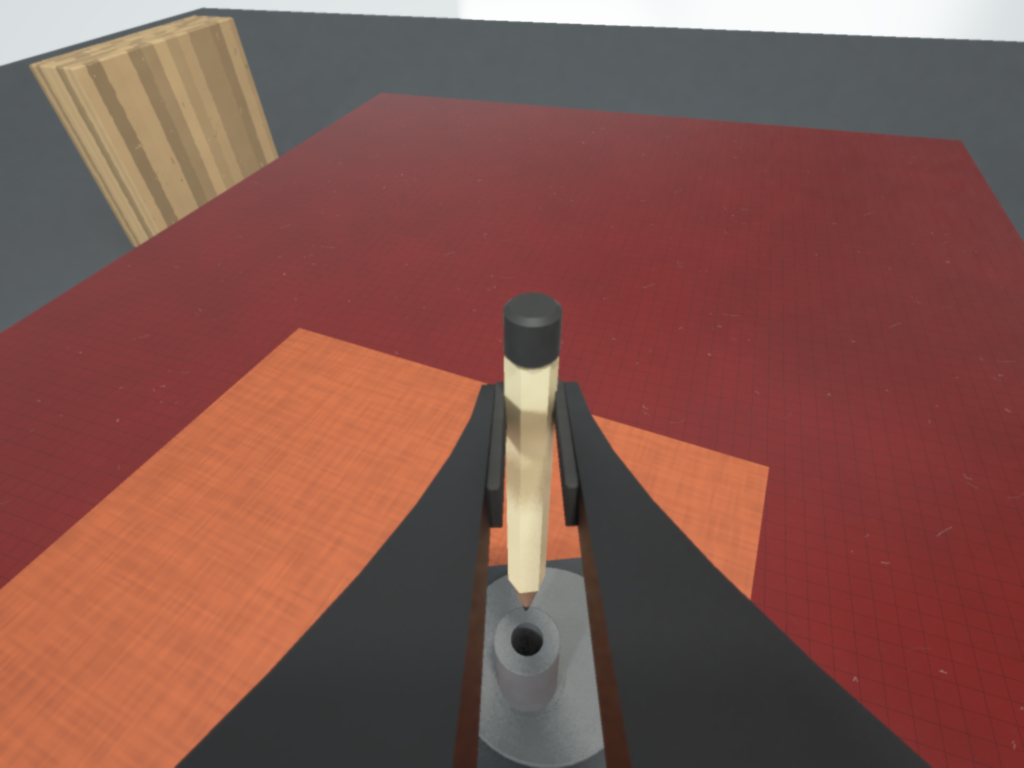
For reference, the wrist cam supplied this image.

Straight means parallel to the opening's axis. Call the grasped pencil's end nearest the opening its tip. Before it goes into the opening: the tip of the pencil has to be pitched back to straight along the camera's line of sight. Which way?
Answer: Away from the lens
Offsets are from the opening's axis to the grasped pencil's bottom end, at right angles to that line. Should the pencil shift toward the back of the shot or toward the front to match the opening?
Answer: Toward the back
